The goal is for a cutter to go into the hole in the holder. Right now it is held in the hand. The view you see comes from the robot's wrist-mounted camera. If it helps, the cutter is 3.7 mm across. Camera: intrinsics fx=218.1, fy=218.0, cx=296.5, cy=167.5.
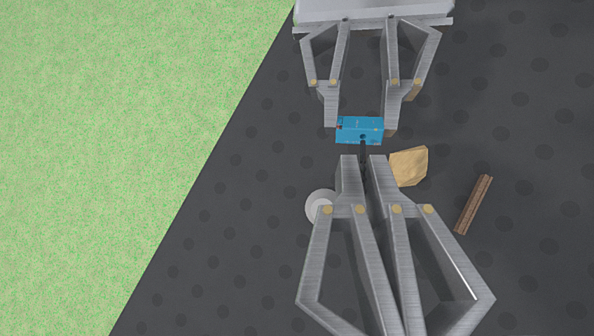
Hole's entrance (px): (362, 136)
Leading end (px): (362, 141)
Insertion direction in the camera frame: [0.21, -0.66, 0.72]
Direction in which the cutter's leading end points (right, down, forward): [0.21, -0.66, 0.73]
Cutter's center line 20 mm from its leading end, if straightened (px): (363, 159)
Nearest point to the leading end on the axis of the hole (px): (363, 143)
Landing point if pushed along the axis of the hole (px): (362, 135)
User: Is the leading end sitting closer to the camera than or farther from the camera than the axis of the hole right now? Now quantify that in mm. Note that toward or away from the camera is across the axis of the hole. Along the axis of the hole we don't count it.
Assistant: 1.5 mm closer
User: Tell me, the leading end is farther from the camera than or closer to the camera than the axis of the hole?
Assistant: Closer
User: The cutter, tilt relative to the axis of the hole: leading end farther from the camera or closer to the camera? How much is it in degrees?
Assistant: 0°
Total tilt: 0°
